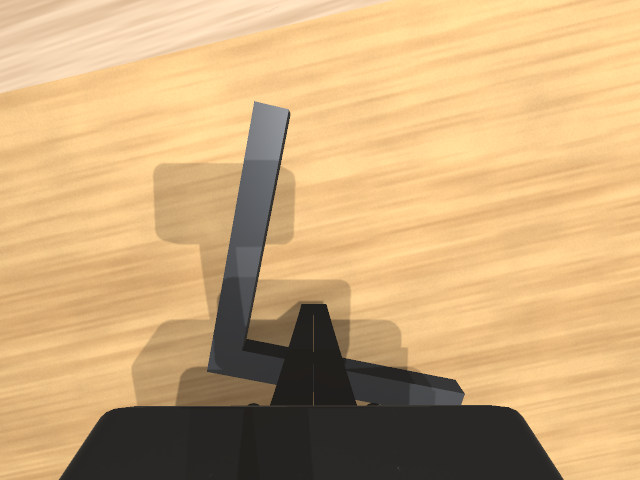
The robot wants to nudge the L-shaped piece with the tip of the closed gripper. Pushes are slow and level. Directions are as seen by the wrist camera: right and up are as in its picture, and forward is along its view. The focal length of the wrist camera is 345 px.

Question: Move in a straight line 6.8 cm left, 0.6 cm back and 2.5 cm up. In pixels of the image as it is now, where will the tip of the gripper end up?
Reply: (174, 267)

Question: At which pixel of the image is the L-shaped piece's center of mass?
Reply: (298, 311)

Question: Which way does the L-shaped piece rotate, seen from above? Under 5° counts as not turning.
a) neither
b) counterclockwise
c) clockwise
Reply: a
